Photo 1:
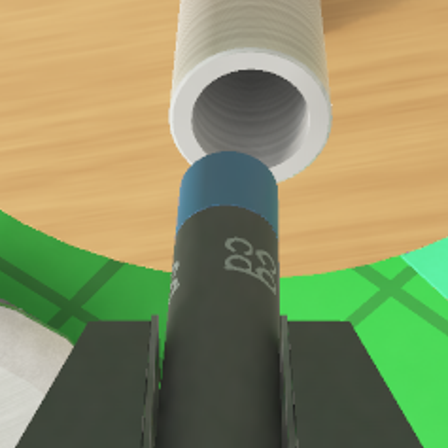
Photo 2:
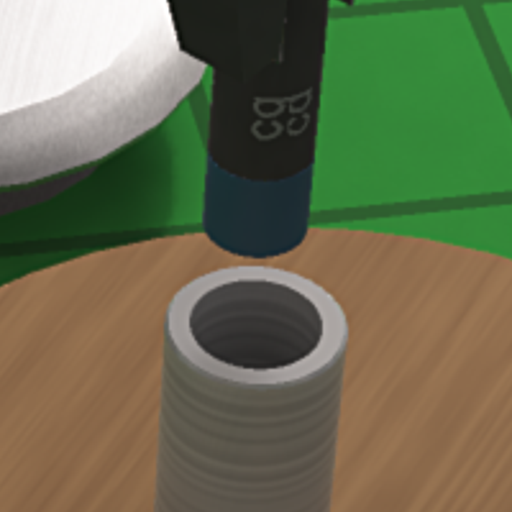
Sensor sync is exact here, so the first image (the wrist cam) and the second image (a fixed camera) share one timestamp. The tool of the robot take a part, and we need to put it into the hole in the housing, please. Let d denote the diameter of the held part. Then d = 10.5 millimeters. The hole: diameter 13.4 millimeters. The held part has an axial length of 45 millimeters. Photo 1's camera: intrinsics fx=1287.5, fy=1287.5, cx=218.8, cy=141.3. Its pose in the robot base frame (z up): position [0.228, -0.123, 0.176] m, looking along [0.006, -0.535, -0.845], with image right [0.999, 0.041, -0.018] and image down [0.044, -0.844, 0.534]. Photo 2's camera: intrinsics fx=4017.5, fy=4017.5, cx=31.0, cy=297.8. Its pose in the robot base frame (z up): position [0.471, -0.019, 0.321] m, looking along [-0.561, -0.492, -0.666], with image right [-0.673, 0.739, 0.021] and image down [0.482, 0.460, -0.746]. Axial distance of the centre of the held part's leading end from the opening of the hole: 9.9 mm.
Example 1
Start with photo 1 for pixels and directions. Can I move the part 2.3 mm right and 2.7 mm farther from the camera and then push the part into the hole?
Not yet. That move goes the wrong way. Shift the part 2.3 mm right and 2.7 mm closer to the camera. Then push it straight in.
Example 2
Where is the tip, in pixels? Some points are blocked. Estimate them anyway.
(229, 190)
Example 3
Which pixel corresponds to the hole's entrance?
(250, 121)
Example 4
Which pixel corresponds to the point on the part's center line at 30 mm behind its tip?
(220, 385)
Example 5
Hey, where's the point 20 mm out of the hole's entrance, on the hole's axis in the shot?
(251, 226)
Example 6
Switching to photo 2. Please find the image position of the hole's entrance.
(256, 324)
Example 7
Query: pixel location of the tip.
(254, 226)
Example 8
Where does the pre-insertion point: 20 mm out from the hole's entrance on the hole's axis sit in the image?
(268, 170)
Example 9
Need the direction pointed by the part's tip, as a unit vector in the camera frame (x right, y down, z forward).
[-0.03, 0.75, 0.66]
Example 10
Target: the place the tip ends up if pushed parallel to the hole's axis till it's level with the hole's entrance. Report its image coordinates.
(249, 301)
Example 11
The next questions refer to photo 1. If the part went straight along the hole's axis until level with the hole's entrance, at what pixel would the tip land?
(230, 141)
